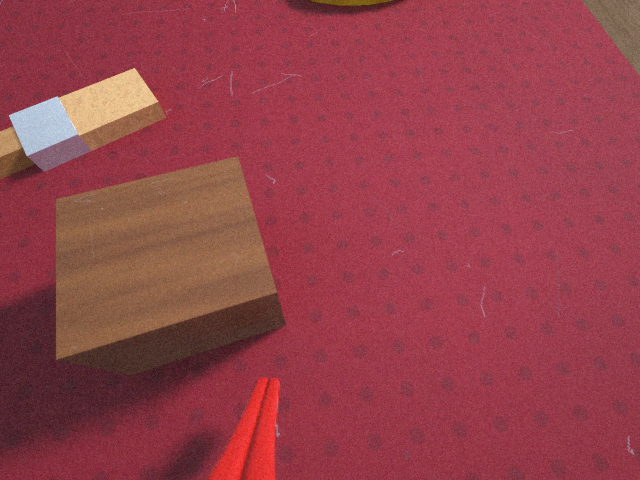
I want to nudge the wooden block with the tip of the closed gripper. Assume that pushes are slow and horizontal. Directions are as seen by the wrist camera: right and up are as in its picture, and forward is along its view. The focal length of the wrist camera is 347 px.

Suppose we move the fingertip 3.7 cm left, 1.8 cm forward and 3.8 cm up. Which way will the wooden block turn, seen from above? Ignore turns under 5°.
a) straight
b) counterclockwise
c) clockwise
a
